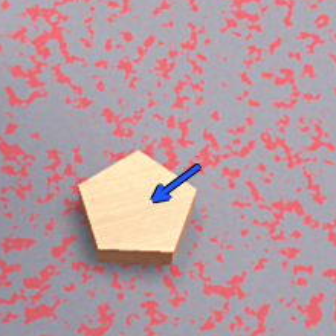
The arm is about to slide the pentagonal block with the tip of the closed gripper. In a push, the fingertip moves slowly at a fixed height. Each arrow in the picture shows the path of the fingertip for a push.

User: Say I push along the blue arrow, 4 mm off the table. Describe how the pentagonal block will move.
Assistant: It slides along with almost no turn.
